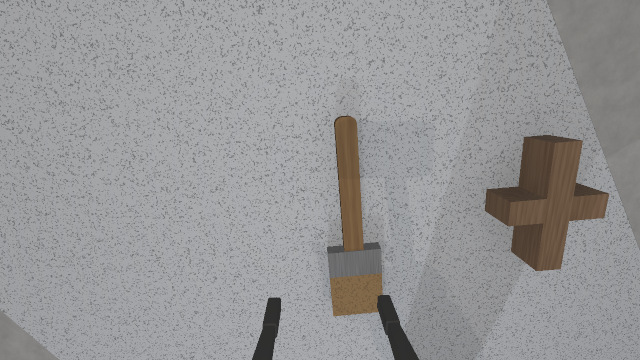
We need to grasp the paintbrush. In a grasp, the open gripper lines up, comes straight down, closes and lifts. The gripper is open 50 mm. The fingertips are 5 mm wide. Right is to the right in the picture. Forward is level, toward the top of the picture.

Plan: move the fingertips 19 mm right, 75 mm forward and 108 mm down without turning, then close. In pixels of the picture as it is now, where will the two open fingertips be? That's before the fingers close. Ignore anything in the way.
[315, 131] and [376, 131]

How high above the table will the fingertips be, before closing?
17 mm

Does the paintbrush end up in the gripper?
No.

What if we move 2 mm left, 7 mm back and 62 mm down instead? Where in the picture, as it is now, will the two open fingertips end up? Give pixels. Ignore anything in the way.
[287, 252] and [356, 251]

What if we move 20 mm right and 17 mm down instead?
[318, 282] and [404, 281]

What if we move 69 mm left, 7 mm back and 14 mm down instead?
[161, 299] and [250, 297]

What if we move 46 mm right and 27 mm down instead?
[360, 271] and [441, 270]
